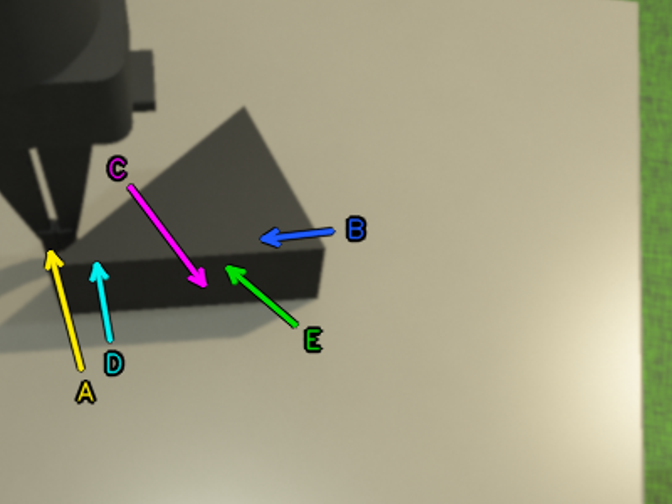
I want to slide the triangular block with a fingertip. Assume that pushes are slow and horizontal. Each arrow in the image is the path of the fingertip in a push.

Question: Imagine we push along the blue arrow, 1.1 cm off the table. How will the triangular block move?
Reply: It slides along with almost no turn.
